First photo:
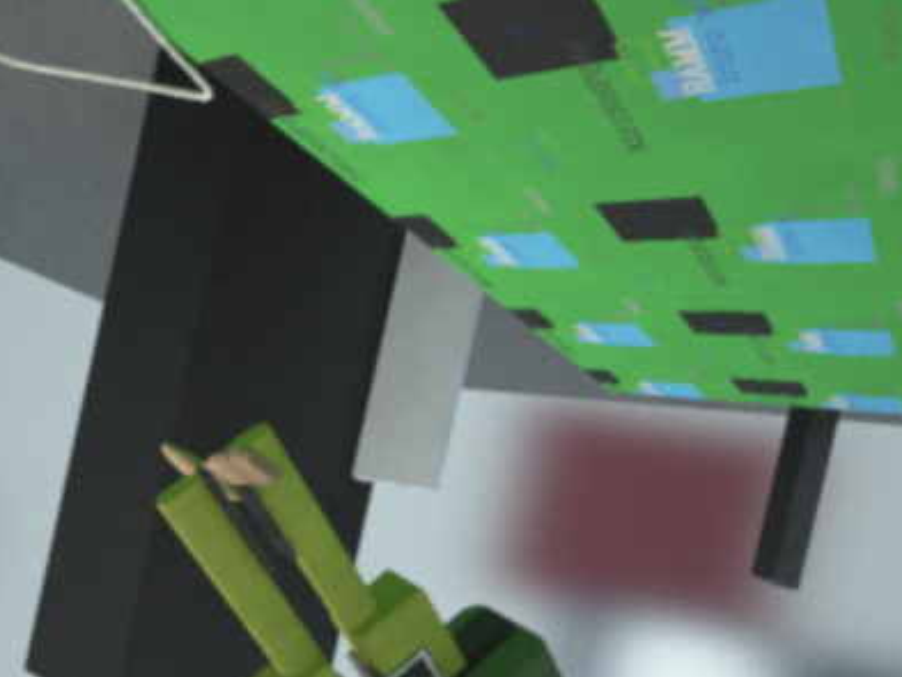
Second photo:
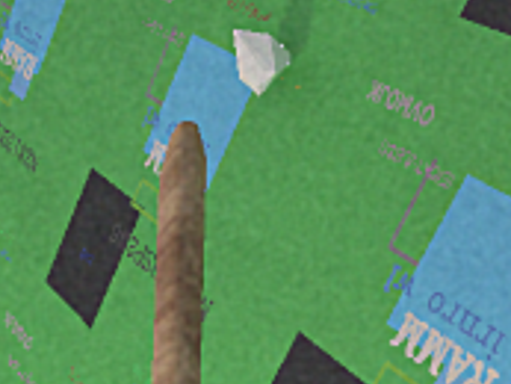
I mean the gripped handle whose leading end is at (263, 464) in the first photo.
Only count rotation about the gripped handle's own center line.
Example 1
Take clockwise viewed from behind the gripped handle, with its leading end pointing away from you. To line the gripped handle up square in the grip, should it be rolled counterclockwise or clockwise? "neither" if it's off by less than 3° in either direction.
Counterclockwise

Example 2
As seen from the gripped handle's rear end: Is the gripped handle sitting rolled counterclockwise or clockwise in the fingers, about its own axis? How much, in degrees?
Clockwise, 18.6°
